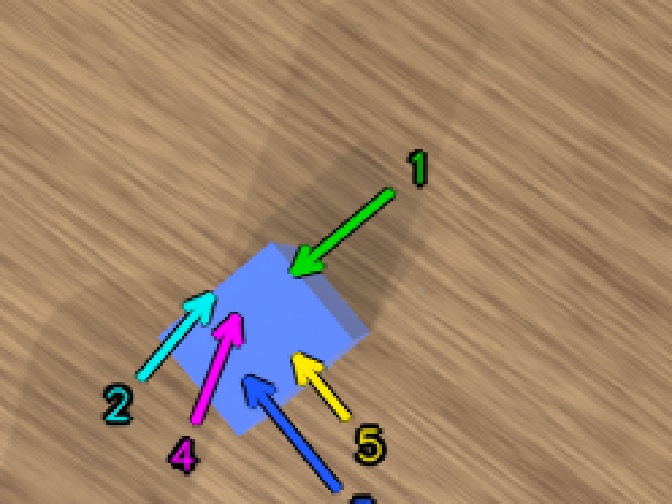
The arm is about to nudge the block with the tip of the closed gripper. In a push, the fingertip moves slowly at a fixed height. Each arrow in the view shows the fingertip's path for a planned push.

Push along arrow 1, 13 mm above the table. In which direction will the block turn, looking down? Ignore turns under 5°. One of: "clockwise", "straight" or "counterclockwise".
counterclockwise
